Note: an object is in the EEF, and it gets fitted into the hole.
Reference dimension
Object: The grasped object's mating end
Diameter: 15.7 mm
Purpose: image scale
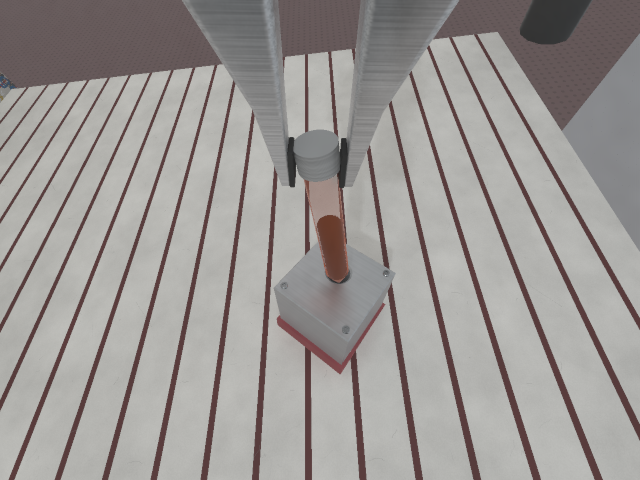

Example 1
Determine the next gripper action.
Swing the object's back end 9° to the right, pivoting on its tip. Shift the object 0.9 mm to the left and 7.8 mm further from the camera. Then push it straight in.
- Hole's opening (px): [338, 271]
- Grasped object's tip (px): [338, 280]
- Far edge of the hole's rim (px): [339, 262]
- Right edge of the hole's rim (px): [350, 273]
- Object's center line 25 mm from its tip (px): [335, 260]
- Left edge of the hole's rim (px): [326, 270]
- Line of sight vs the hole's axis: 32°
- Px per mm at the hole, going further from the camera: 1.2
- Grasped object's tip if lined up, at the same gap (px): [338, 270]
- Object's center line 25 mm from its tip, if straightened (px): [341, 260]
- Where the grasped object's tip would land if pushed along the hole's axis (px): [338, 281]
